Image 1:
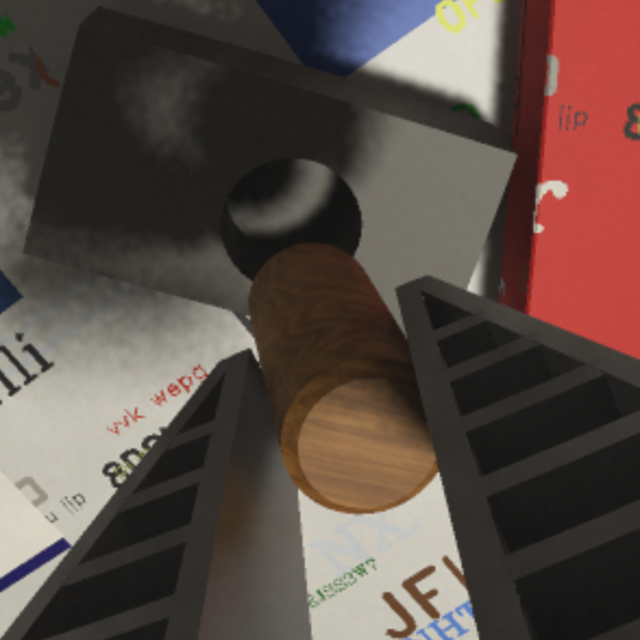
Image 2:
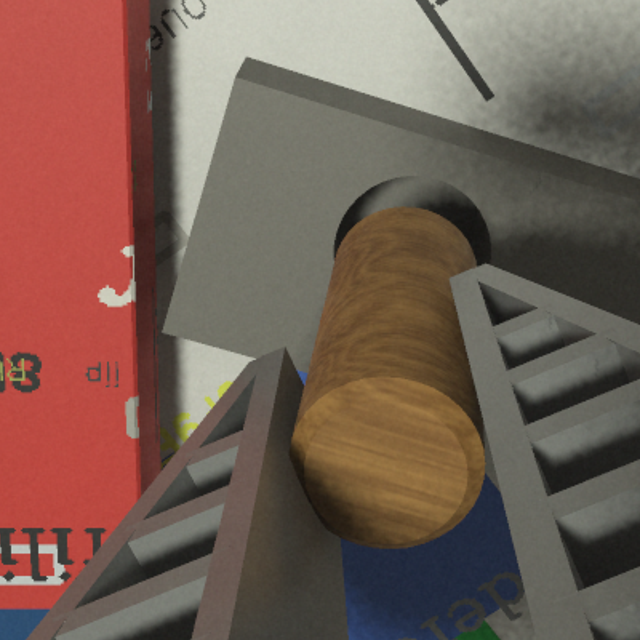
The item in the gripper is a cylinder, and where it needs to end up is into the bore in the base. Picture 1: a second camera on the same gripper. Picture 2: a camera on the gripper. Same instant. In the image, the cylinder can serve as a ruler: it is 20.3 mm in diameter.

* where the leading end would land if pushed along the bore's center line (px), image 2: (398, 225)
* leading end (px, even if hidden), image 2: (405, 269)
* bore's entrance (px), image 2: (412, 253)
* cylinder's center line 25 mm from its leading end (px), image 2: (398, 344)
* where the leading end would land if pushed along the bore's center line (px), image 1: (304, 250)

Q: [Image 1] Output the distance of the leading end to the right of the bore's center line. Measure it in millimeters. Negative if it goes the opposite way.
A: +2

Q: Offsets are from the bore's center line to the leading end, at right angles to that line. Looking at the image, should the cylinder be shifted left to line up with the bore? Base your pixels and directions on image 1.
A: Yes

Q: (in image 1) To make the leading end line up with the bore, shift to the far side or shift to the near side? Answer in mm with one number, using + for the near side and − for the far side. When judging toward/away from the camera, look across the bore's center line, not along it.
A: +5

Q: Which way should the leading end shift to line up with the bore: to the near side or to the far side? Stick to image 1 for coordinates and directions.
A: near side
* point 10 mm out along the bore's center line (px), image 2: (416, 271)
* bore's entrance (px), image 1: (291, 226)
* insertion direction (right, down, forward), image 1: [-0.09, -0.34, 0.94]
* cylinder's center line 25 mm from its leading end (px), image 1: (331, 353)

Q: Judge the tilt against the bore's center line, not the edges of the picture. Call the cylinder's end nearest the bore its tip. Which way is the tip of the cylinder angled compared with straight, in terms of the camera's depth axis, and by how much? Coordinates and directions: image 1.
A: Away from the camera, 4°

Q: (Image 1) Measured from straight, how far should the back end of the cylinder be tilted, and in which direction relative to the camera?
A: 4°, away from the camera
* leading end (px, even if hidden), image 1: (309, 300)
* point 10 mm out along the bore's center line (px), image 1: (293, 245)

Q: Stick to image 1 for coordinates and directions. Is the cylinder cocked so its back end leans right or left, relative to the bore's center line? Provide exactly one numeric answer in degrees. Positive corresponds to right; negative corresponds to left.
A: +5

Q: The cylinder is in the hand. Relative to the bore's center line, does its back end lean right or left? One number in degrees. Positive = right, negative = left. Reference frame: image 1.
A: +5

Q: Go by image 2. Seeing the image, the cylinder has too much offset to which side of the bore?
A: The left

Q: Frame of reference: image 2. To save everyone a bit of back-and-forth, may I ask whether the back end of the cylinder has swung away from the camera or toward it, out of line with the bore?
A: Away

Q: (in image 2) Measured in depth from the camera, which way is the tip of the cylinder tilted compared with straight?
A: Toward the camera
